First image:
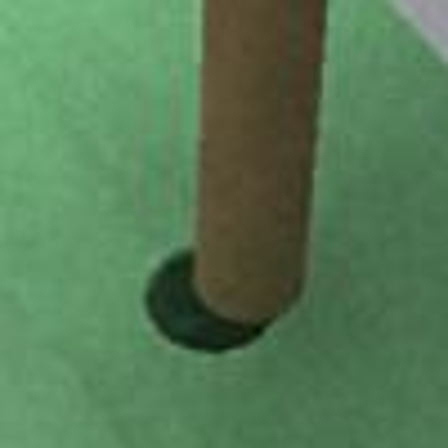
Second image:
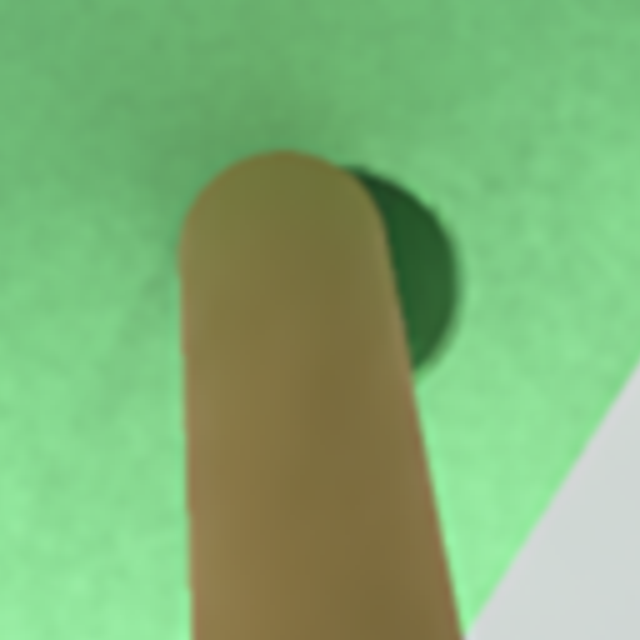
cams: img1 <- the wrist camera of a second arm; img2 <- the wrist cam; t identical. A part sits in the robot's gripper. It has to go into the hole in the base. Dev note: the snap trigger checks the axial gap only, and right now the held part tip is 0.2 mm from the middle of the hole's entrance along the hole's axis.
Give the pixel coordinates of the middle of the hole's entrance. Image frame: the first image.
[212, 297]
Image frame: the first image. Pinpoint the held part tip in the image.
[249, 282]
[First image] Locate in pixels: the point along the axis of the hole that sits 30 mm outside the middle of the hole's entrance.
[218, 33]
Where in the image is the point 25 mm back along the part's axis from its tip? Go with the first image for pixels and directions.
[261, 62]
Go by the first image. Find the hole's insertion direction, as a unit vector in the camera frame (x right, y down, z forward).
[-0.02, 0.66, 0.75]
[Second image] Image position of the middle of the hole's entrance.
[341, 291]
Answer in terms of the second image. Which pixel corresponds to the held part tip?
[281, 250]
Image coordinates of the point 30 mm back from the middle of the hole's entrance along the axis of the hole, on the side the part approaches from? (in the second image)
[403, 578]
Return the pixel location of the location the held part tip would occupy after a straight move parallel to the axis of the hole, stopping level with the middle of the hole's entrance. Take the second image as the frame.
[280, 248]
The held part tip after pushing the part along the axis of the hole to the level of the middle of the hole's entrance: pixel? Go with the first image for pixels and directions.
[249, 284]
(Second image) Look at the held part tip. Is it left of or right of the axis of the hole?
Left
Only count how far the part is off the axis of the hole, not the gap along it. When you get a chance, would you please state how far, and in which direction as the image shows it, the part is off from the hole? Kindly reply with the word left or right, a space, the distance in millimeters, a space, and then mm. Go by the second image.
left 2 mm
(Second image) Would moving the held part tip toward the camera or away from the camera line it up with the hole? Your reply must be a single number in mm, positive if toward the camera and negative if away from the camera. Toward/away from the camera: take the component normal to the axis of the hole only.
-2
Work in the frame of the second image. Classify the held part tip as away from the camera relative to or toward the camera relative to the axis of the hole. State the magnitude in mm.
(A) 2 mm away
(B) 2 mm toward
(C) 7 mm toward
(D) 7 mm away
B
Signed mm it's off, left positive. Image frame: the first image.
-3 mm
